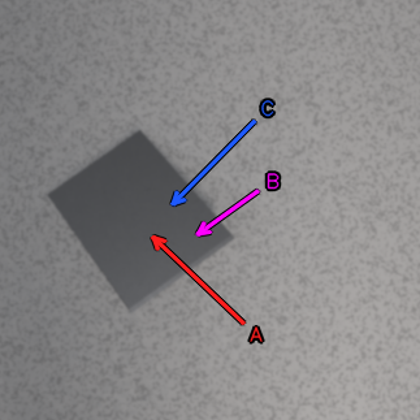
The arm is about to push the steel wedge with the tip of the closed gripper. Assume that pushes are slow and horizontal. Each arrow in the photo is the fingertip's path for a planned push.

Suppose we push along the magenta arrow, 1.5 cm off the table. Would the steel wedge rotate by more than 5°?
Yes.
